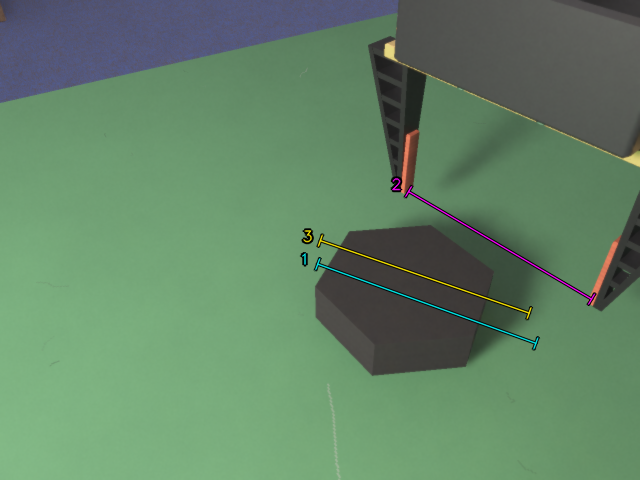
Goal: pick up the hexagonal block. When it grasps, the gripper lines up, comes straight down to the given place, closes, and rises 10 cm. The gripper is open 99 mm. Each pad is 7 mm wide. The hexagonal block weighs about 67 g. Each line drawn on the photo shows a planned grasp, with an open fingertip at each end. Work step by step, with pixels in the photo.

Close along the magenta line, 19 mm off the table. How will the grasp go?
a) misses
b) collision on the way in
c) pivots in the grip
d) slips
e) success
Open fingertips: (408, 191) and (591, 299)
Way in: clear.
Between the pads: nothing. They close 9 mm to the side of it.
Answer: a
